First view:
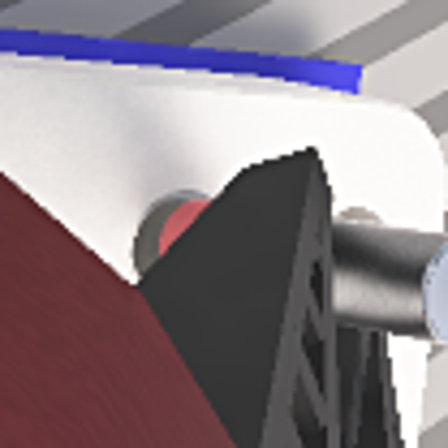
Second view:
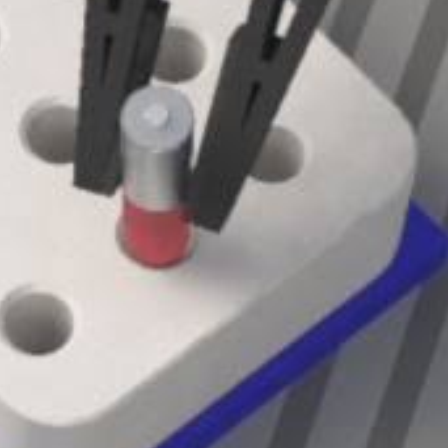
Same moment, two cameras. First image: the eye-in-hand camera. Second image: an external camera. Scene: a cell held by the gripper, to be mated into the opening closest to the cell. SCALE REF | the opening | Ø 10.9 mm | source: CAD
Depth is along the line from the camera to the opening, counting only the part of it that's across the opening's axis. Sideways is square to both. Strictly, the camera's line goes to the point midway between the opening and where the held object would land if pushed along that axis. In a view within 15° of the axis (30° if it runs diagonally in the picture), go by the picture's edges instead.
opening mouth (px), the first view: (181, 248)
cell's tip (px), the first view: (196, 246)
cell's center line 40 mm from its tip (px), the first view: (437, 287)
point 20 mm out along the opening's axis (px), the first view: (272, 282)
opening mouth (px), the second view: (157, 233)
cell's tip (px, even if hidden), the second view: (156, 234)
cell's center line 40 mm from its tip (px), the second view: (157, 129)
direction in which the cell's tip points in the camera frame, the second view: [-0.02, 0.38, 0.93]
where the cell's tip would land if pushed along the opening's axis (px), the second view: (155, 239)
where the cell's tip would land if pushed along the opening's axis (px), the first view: (189, 243)

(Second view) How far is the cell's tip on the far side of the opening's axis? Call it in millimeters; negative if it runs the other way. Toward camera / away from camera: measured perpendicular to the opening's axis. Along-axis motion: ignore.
-1

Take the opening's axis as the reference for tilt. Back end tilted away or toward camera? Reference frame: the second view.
toward

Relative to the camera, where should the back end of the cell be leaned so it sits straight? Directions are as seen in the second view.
Away from the camera

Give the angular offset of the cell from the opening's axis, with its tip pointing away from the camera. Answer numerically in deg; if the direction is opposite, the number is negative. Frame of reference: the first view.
-5

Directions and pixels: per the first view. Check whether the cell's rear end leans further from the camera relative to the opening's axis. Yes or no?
yes
